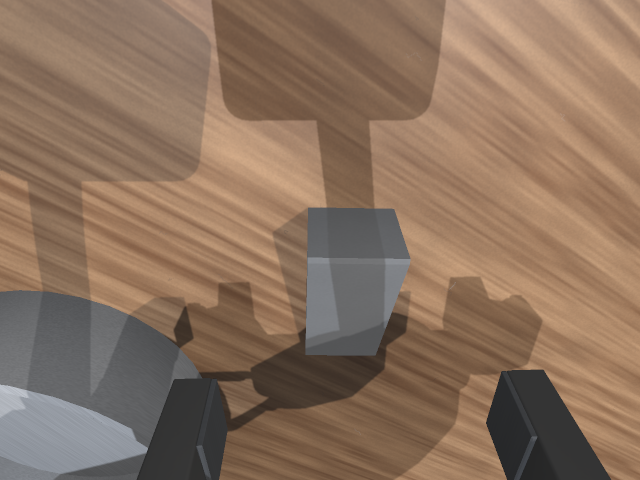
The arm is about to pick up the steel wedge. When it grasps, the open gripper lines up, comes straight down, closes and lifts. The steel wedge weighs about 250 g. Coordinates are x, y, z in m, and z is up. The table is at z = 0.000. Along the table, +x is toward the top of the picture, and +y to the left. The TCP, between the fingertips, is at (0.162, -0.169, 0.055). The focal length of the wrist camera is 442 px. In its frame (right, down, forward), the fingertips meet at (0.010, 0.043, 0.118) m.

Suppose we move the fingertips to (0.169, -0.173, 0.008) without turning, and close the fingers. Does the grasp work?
Yes.
